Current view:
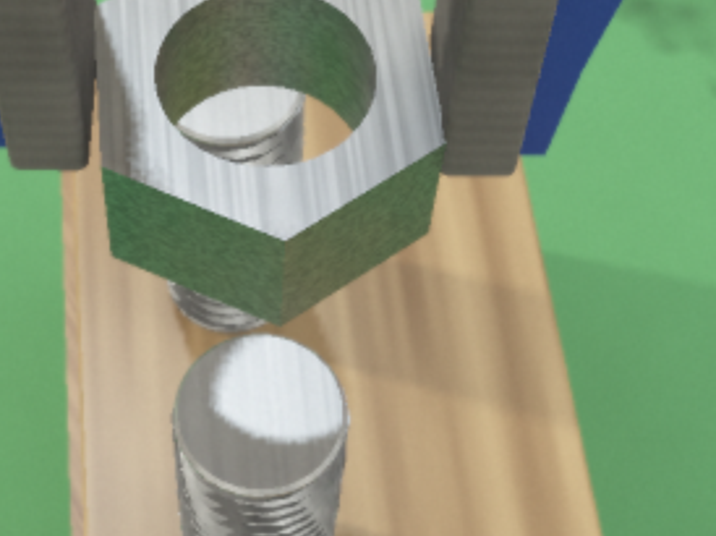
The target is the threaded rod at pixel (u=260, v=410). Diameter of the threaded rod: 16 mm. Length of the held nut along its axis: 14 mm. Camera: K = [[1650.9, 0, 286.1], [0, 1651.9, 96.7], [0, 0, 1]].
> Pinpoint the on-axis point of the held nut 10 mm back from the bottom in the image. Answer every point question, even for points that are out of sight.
(264, 100)

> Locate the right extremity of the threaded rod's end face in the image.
(342, 411)

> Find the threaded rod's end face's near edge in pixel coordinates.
(259, 489)

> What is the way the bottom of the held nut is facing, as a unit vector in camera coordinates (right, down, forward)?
[-0.03, 0.57, 0.82]

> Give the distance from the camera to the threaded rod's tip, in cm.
14.8 cm

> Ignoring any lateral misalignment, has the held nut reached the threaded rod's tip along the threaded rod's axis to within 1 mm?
No

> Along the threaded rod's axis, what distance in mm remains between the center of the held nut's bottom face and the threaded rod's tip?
18.7 mm

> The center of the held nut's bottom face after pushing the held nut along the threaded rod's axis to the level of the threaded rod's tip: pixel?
(261, 276)

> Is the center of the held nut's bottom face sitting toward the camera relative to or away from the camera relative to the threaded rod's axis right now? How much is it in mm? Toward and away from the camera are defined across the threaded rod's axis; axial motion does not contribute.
13.3 mm away

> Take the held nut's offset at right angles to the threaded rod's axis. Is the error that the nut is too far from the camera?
Yes

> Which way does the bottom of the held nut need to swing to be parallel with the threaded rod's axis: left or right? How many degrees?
1° right
